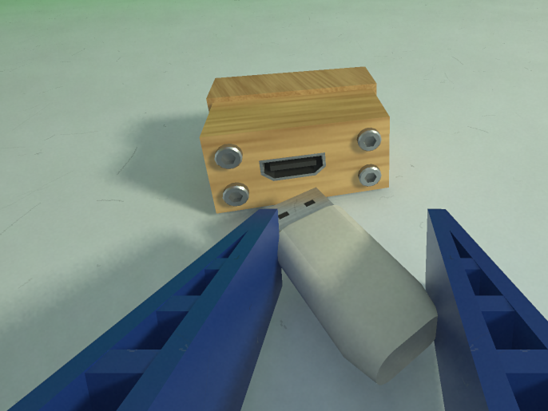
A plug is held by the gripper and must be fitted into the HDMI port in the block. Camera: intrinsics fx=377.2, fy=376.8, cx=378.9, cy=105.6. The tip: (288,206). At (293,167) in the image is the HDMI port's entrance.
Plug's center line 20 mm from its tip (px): (338,263)
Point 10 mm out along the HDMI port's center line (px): (295,191)
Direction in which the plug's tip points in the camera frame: [-0.63, -0.34, 0.70]
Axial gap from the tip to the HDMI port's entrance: 1.13 cm
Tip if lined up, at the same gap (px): (295,195)
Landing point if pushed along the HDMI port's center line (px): (287,178)
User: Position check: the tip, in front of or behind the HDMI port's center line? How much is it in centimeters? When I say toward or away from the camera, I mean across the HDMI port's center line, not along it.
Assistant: Behind, 0.30 cm
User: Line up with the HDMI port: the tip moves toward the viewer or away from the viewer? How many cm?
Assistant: Toward, 0.30 cm
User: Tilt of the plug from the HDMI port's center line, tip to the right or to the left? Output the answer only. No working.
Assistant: Left
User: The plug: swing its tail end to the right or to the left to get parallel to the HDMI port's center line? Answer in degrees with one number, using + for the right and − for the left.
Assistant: -25
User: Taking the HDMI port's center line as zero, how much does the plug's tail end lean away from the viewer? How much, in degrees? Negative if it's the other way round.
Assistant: 1
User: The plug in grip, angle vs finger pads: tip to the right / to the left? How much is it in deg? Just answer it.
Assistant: Left, 39°
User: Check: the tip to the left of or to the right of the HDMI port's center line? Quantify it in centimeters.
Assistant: Left, 0.17 cm
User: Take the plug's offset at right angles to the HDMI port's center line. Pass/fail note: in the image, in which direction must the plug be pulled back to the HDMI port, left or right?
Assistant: Right
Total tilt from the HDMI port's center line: 25°
